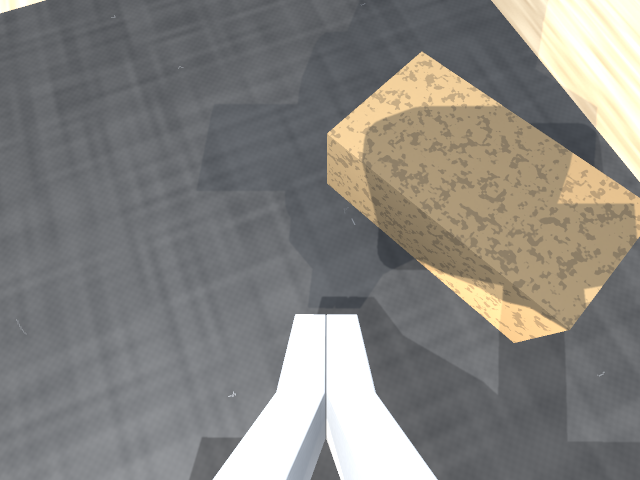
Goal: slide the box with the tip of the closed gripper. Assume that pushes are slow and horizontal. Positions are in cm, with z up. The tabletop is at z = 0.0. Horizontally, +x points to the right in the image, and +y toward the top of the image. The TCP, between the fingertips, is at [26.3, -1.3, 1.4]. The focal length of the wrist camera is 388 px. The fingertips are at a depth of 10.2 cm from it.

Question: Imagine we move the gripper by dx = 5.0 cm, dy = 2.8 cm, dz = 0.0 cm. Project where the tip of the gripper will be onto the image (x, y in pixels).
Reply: [498, 238]

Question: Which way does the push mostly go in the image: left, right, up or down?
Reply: right

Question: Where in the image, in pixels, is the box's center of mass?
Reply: [467, 194]

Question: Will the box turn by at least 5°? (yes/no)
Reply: yes

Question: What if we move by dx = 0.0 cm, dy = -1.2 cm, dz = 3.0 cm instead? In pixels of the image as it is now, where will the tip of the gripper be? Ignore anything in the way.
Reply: [326, 383]
